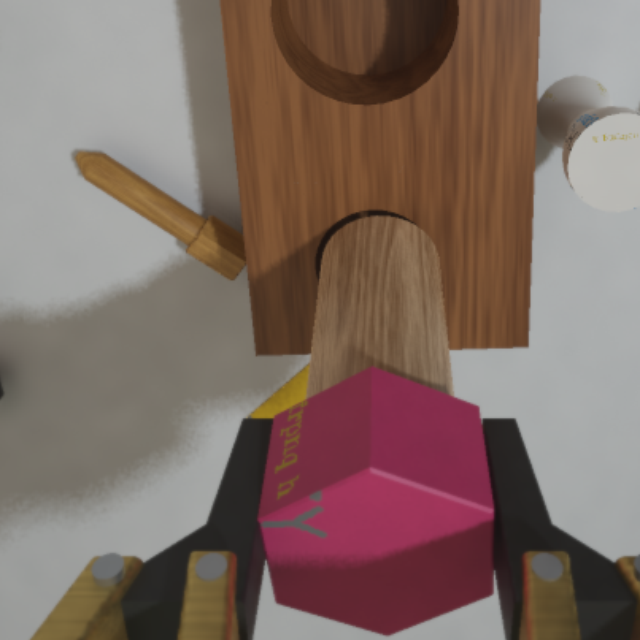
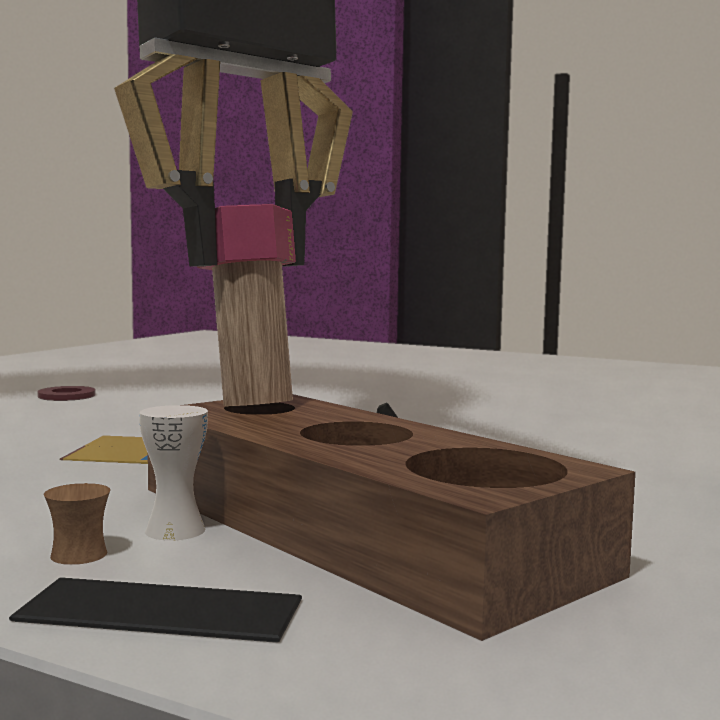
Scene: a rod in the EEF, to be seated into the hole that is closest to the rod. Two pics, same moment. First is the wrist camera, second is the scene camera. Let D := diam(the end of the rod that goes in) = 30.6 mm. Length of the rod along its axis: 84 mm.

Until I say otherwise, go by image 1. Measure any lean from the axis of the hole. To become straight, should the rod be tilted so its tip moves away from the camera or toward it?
It should be tilted so its tip moves away from the camera.
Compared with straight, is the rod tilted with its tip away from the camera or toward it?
It's tilted with its tip toward the camera.
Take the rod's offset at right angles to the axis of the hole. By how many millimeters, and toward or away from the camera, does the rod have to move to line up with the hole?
1.1 mm away from the camera.
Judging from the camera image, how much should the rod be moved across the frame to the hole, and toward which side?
1.4 mm toward the left
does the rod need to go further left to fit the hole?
yes
